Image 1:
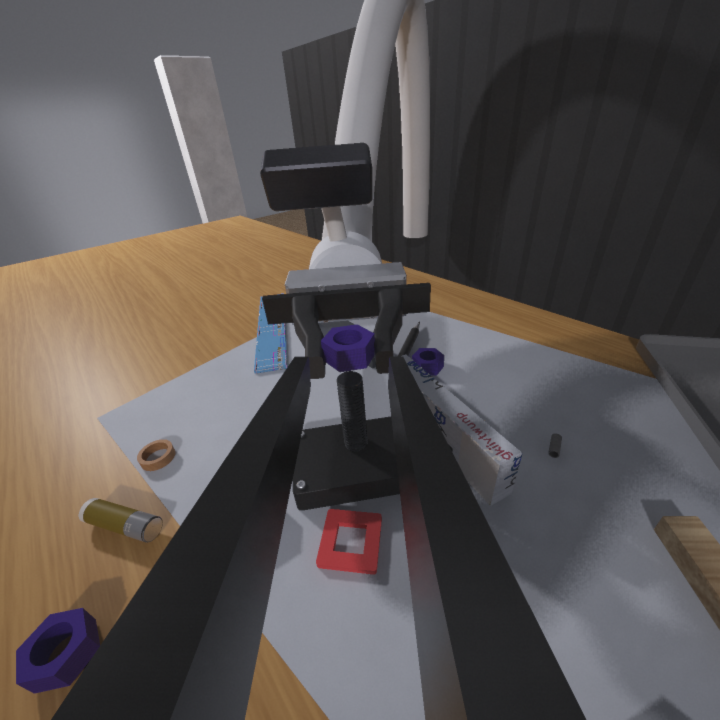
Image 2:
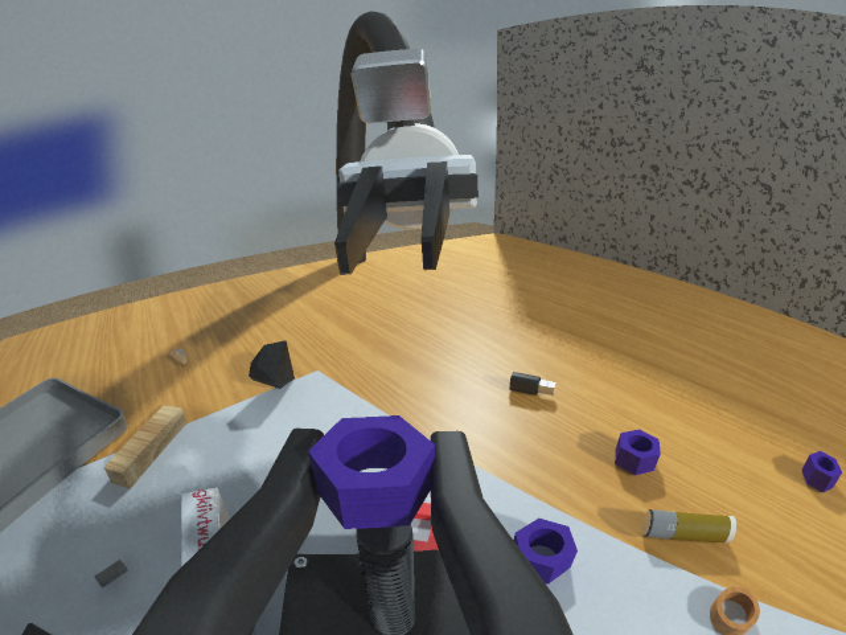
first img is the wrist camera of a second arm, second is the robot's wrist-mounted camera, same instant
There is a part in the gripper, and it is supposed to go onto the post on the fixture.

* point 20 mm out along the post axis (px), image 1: [346, 349]
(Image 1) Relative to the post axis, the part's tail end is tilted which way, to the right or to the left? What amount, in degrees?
0°
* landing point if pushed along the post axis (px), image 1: [351, 379]
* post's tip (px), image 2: [384, 530]
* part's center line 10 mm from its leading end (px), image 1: [348, 342]
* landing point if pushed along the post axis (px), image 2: [378, 527]
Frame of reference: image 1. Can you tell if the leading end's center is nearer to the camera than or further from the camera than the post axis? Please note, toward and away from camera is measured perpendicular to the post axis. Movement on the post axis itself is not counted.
nearer
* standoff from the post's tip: 15.2 mm
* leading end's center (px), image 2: [375, 489]
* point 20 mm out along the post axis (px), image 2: [379, 478]
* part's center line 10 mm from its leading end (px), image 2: [372, 460]
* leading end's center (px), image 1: [349, 357]
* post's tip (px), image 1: [349, 378]
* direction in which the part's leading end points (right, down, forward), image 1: [0.07, 0.83, 0.56]
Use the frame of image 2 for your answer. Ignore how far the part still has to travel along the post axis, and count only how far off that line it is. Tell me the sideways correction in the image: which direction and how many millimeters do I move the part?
Right, 1.3 mm
